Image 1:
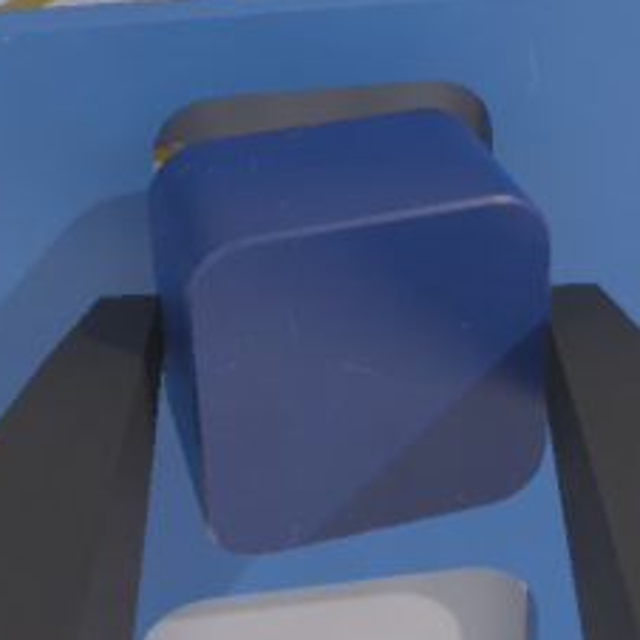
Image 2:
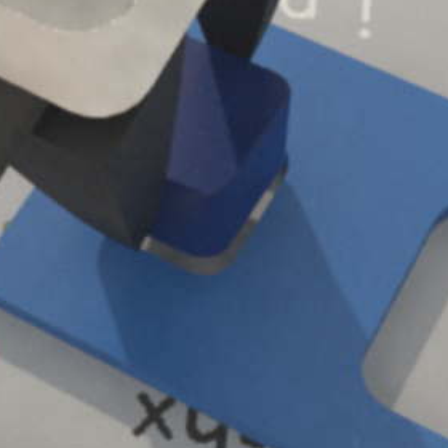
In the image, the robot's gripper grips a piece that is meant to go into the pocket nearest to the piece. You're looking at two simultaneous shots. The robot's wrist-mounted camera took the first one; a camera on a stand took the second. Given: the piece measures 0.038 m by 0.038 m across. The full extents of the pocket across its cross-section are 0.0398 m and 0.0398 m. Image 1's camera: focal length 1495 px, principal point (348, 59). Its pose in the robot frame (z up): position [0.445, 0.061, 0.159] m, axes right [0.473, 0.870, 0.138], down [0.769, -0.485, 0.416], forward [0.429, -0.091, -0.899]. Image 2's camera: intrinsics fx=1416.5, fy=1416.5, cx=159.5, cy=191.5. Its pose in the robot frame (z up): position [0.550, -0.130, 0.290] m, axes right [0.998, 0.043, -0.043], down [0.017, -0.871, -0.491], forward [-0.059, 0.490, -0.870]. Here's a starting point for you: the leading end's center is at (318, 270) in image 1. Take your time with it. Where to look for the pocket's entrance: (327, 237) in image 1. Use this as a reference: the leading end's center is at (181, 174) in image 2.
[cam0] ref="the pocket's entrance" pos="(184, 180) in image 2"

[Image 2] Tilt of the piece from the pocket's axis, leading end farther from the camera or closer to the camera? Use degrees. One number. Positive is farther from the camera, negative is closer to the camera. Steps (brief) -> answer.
Leading end at (181, 174)
20 mm back along its center line: (181, 116)
If it were straight, that would be at (178, 127)
The difference has a component of 11.4 px farther from the camera
At about 3.95 px/mm, that's 11.4 / 3.95 = 2.9 mm
Its back end leans asin(2.9 / 20) = 8° that way, so its leading end points closer to the camera
So: -8
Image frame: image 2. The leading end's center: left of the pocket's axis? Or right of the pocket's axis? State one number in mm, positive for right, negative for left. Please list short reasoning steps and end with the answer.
Leading end at (181, 174), pocket at (184, 180)
Gap along the axis ≈ 6.1 mm
Pushed straight in, it lands at (182, 187)
Its miss has a component of 2.1 px left
Scale that way ≈ 4.35 px/mm
Offset = 2.1 / 4.35 = 0.5 mm
So: -0.5
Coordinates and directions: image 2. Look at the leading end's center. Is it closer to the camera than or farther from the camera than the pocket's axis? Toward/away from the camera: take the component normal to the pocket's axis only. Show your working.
Image 2: leading end at (181, 174), pocket at (184, 180)
Image 1: leading end at (318, 270), pocket at (327, 237)
Let g be the gap along the axis, d the offset away from image 2's camera, and s the offset to the right in image 2
s ≈ -0.5 mm
In image 2 it looks 1.4 mm out along the axis: 0.5 g + 0.87 d = 1.4
In image 1 it looks 3.5 mm out along the axis: 0.53 g - 0.32 d + 0.78 s = 3.5
Solving: g = 6.2 mm, d = -1.9 mm
So: Closer
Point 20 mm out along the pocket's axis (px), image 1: (351, 334)
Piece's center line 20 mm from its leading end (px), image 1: (368, 364)
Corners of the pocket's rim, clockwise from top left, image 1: (146, 102), (493, 73), (488, 357), (172, 390)
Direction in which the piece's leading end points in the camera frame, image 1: [-0.28, -0.36, 0.89]
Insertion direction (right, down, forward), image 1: [-0.14, -0.42, 0.90]
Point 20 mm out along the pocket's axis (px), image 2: (181, 134)
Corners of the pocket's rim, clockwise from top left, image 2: (152, 83), (300, 150), (218, 286), (65, 211)
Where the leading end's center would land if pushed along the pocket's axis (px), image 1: (312, 242)
